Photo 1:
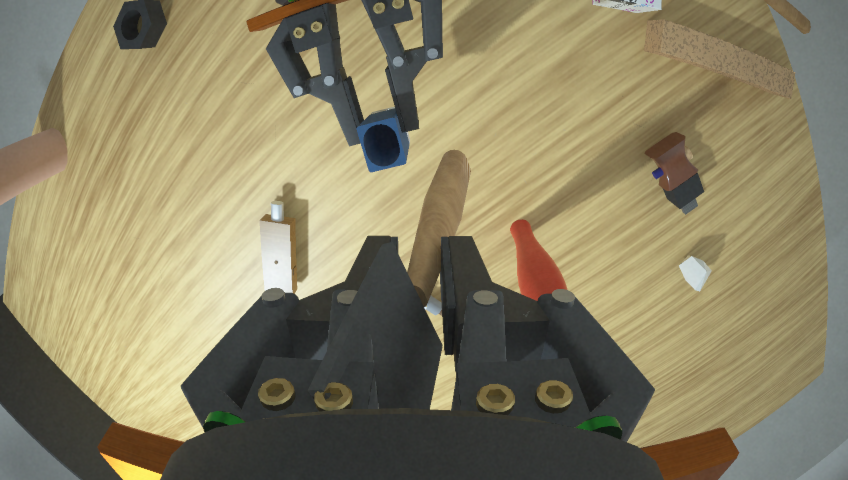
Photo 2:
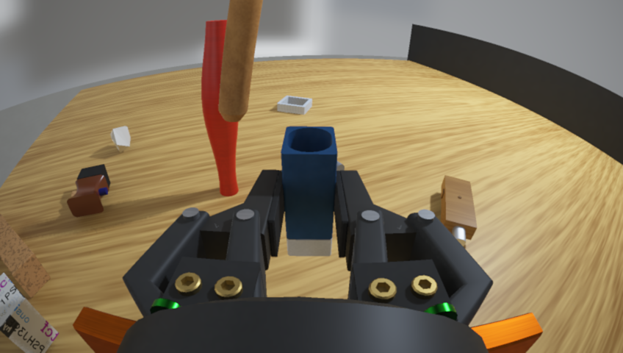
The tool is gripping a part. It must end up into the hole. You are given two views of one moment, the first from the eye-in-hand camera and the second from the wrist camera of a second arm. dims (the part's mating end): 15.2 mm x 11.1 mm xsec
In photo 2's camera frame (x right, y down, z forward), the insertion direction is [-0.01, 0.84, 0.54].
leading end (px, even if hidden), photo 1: (457, 163)
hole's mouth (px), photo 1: (381, 145)
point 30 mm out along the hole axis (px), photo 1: (372, 163)
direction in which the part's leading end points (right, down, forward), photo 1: [0.17, -0.48, 0.86]
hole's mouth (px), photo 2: (309, 138)
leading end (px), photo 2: (232, 117)
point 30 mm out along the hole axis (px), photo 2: (309, 48)
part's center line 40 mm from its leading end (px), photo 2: (244, 13)
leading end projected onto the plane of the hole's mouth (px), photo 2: (233, 122)
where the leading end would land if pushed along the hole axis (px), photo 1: (456, 162)
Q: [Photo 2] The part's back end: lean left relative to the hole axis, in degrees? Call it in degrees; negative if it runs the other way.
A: -10
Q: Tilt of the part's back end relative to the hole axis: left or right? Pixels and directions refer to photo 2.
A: right
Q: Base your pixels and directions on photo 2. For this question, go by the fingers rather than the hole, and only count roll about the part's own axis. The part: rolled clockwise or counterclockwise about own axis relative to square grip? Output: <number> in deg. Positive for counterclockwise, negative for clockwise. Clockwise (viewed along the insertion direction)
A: +22
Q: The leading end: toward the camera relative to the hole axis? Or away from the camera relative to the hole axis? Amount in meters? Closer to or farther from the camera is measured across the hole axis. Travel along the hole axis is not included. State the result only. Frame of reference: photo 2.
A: away, 0.0199 m
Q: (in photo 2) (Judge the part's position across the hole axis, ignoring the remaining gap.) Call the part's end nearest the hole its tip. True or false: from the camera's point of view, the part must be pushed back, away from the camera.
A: False
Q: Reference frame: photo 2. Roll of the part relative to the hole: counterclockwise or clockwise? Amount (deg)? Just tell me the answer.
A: counterclockwise, 8°
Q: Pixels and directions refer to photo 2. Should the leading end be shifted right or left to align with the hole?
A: right
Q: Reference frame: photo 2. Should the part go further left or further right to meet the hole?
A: right
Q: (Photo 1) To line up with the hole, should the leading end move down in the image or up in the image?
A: up
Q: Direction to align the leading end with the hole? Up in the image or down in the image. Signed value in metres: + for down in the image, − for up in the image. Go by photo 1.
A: -0.0077
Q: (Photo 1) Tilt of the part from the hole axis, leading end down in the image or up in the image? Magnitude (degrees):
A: up, 3°
